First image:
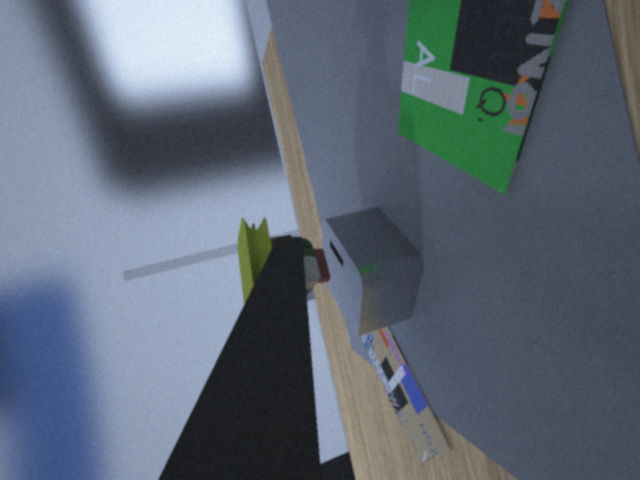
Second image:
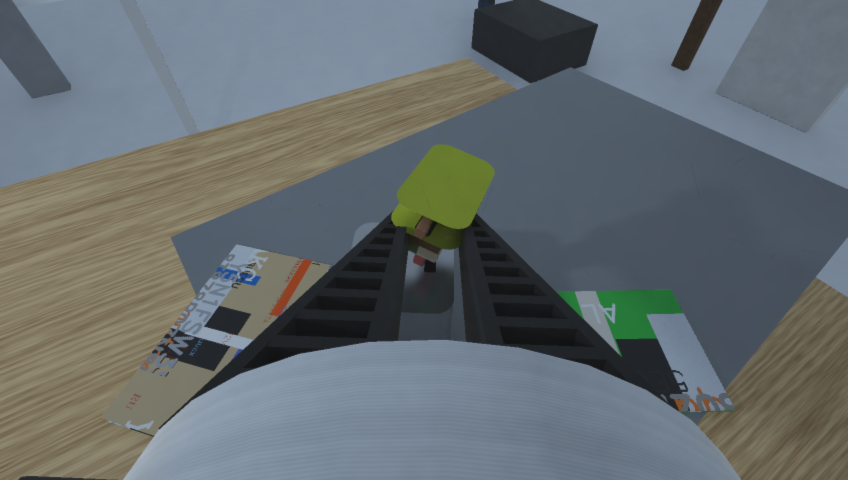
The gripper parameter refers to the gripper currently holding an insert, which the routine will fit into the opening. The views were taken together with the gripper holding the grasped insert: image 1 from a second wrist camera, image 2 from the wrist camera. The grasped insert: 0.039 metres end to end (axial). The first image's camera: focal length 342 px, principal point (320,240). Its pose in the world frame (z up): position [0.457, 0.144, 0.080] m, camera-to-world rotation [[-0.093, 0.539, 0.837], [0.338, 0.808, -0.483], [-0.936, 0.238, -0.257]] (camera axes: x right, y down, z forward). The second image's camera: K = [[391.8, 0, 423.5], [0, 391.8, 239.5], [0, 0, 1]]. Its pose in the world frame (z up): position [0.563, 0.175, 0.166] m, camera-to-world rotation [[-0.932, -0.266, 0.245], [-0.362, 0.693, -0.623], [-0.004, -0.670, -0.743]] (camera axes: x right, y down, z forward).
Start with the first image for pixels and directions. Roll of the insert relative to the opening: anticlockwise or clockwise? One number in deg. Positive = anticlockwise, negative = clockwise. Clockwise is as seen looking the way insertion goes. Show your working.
Across its tip, its midline runs from (321,251) to (329,279)
Matched to the opening, that would run from (320,254) to (331,276)
So it's rolled about 19° clockwise
Answer: -19
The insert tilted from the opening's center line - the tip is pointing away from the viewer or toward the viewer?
Away
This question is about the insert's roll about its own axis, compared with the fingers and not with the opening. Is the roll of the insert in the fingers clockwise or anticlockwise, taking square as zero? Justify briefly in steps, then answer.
Across its tip, its midline runs from (321,251) to (329,279)
Square in the fingers, that would run from (320,254) to (331,276)
So it's rolled about 20° clockwise
Answer: Clockwise
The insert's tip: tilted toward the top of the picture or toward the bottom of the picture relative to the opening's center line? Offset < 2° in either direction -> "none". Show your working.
Tip at (325,265)
30 mm back along its center line: (264,268)
If it were straight, that would be at (265,281)
The difference has a component of 13.0 px toward the top of the picture
At about 2.18 px/mm, that's 13.0 / 2.18 = 6.0 mm
Its rear end leans asin(6.0 / 30) = 12° that way, so its tip points toward the bottom of the picture
Answer: Down
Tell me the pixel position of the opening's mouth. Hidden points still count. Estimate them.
(336,253)
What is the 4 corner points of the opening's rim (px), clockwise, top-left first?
(329,238), (343,260), (343,268), (329,246)
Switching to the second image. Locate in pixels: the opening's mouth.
(430,256)
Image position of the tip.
(424,252)
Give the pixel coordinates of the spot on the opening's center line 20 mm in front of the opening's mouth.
(431,225)
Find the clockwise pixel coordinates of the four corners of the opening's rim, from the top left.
(425,242), (436,242), (435,272), (423,272)
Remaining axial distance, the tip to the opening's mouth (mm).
7.0 mm
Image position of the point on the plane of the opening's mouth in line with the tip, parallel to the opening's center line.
(424,262)
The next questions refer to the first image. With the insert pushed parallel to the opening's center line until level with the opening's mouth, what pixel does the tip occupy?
(338,261)
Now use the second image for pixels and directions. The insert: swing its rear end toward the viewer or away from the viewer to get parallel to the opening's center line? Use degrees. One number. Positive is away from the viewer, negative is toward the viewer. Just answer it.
-2
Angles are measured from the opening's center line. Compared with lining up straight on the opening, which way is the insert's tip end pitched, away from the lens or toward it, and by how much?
Toward the lens, 2°
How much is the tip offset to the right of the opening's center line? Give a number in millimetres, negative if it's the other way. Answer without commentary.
-2.8
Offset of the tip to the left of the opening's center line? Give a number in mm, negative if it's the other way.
2.8
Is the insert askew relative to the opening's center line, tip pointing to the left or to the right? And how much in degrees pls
Left, 14°
